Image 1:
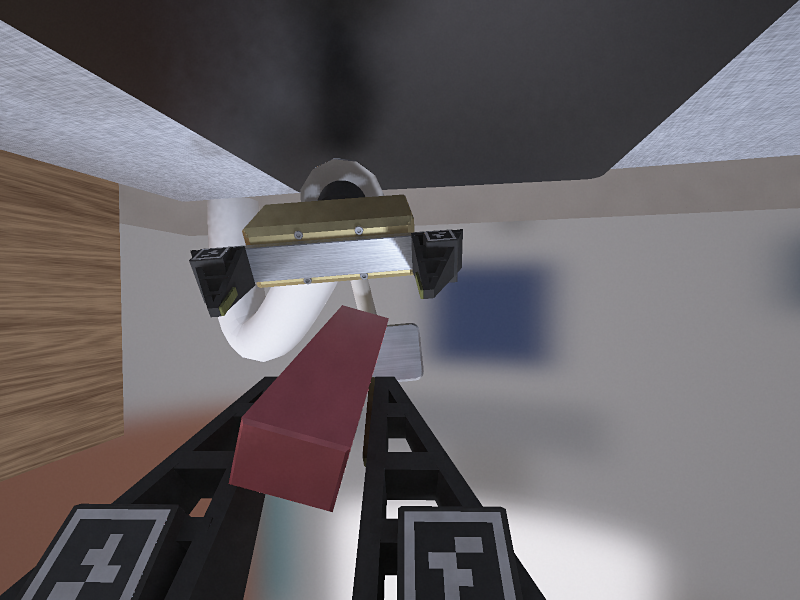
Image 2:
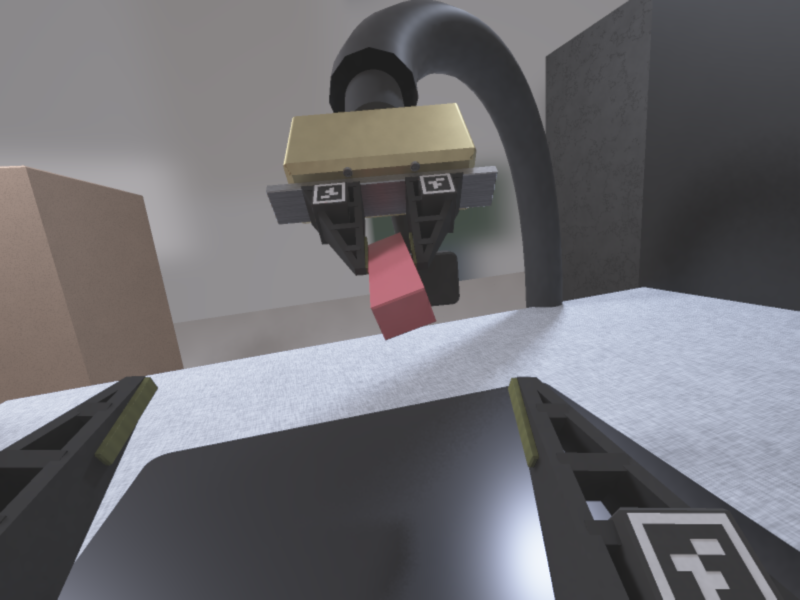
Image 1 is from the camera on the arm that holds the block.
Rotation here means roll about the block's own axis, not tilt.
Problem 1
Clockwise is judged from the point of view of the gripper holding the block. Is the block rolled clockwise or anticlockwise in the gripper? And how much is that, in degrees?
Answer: Clockwise, 15.9°
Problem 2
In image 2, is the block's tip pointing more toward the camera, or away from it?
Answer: Toward
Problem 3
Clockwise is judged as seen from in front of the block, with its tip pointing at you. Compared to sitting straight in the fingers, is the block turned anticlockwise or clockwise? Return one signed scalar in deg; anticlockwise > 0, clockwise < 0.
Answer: 15.9
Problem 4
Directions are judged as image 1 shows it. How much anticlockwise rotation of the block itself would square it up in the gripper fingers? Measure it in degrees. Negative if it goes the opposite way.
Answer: 15.9
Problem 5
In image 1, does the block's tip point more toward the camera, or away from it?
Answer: Away
